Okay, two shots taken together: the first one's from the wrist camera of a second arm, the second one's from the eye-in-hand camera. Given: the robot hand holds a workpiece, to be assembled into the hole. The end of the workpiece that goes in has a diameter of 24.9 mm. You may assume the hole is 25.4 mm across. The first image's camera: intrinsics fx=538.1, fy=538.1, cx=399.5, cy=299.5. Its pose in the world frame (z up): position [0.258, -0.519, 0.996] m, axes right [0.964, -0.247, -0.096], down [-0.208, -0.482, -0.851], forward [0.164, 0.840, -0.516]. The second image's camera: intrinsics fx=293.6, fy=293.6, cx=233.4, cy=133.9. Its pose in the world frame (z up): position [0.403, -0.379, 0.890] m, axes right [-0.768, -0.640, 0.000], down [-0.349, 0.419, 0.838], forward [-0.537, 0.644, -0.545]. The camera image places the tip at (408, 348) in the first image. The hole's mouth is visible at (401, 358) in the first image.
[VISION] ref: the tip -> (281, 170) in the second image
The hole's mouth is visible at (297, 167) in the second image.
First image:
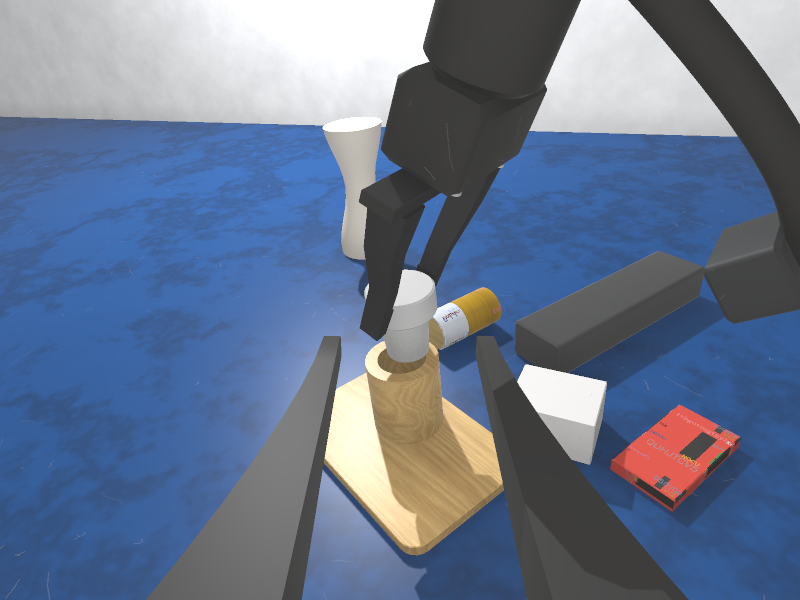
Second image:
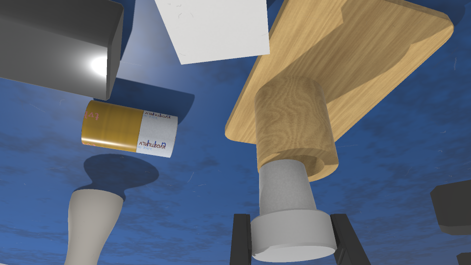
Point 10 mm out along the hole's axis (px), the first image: (399, 342)
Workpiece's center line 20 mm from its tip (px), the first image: (403, 317)
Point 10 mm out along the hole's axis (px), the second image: (299, 187)
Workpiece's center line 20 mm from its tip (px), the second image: (287, 210)
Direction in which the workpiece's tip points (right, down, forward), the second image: [-0.04, -0.84, 0.54]
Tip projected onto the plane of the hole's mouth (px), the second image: (281, 168)
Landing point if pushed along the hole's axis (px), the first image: (408, 349)
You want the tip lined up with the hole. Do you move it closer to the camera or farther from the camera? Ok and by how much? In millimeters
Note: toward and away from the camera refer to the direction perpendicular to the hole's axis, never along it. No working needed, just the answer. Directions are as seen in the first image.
6 mm closer
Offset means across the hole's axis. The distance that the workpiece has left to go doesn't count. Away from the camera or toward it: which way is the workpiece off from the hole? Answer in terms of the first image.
away
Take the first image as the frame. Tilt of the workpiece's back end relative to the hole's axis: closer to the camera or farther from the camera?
Closer
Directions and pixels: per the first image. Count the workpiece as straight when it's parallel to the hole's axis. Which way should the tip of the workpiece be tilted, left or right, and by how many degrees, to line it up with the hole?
Left, 2 degrees
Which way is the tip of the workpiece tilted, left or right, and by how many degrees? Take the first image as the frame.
Right, 2 degrees
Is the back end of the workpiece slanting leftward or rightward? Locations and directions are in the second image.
It slants rightward.
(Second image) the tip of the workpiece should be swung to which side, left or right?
right
